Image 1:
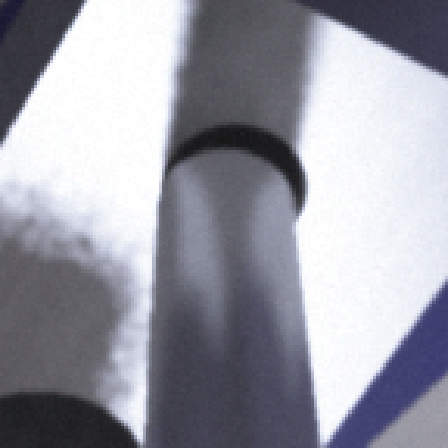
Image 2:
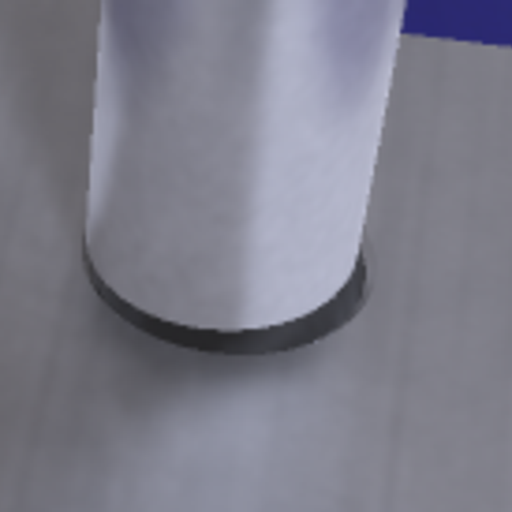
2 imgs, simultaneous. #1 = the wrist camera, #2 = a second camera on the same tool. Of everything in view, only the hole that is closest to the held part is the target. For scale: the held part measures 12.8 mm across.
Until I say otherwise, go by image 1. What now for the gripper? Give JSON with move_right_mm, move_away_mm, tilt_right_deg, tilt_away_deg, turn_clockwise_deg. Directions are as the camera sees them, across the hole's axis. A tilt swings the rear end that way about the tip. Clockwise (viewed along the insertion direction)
{"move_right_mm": 1.0, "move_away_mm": -0.6, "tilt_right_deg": 2, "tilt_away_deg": 0, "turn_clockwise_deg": 0}
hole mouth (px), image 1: (233, 189)
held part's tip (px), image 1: (225, 209)
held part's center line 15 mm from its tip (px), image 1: (229, 346)
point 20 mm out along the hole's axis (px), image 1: (249, 374)
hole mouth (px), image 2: (229, 255)
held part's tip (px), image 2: (221, 237)
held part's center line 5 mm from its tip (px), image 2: (233, 144)
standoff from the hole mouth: 2 mm
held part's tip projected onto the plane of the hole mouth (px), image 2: (216, 268)
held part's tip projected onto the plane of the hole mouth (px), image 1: (224, 196)

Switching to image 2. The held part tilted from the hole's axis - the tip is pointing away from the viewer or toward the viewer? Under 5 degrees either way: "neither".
neither
